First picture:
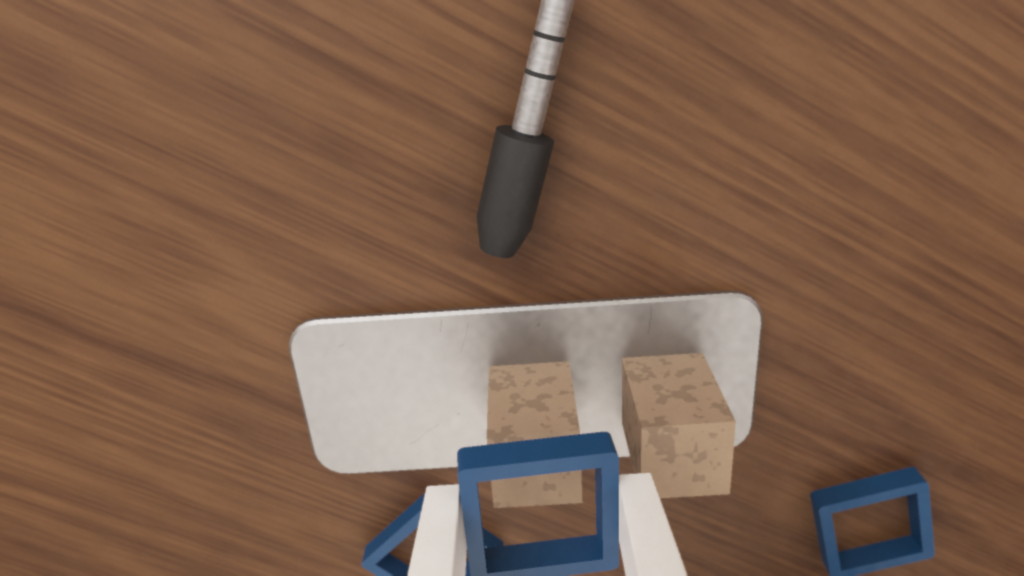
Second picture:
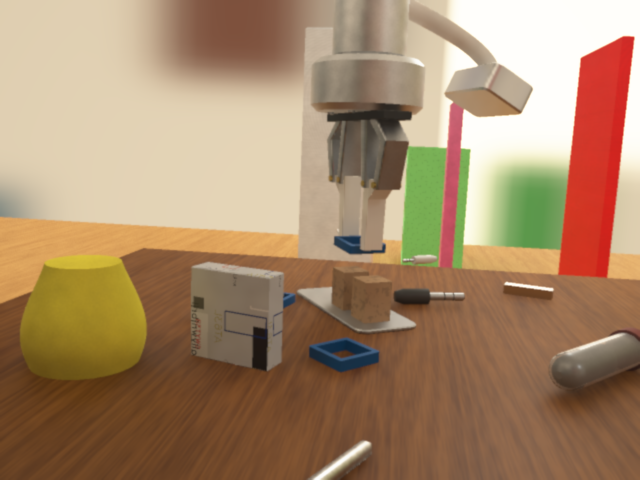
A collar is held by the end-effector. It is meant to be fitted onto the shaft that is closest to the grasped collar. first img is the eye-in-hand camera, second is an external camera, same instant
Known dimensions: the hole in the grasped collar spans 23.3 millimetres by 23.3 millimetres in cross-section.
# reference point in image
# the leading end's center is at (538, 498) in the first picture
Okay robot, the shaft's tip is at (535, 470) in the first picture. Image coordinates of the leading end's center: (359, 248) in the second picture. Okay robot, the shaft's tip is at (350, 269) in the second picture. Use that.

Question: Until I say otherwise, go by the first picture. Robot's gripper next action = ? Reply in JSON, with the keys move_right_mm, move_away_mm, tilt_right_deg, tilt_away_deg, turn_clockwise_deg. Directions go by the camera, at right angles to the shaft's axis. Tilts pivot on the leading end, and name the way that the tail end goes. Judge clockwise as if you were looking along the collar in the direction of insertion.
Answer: {"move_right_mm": -0.1, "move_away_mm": 6.1, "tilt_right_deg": -5, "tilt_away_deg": 0, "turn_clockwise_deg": 0}
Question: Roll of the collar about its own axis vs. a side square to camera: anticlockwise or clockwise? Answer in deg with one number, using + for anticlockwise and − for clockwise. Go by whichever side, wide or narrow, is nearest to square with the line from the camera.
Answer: -5
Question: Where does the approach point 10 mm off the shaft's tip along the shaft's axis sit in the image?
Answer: (537, 502)
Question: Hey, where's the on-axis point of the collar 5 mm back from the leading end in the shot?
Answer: (541, 516)
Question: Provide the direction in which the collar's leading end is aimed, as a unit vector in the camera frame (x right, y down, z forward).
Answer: [-0.09, -0.43, 0.90]
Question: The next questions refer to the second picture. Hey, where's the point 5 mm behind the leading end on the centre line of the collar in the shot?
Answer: (359, 242)
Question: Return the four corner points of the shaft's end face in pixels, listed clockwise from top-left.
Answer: (332, 267), (356, 265), (369, 271), (344, 272)
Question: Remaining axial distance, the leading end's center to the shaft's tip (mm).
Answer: 15.4 mm
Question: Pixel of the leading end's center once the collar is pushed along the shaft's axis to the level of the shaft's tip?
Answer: (358, 268)
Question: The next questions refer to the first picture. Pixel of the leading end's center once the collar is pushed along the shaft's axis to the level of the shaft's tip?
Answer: (534, 448)
